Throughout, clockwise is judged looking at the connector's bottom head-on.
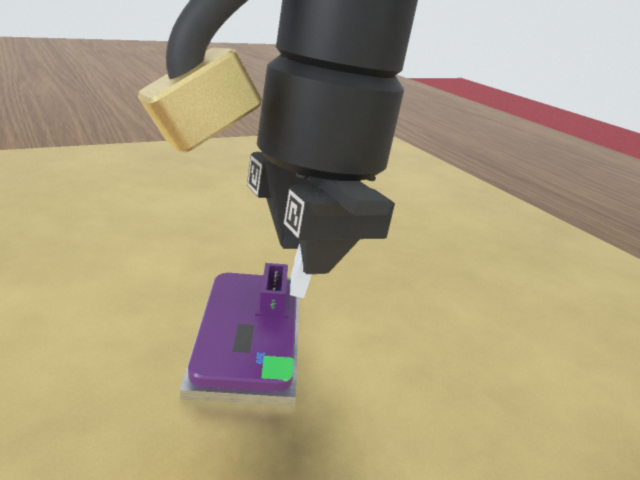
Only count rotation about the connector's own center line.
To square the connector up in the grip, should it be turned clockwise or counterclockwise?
clockwise
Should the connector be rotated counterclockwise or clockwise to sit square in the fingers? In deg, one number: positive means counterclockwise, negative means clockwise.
-24
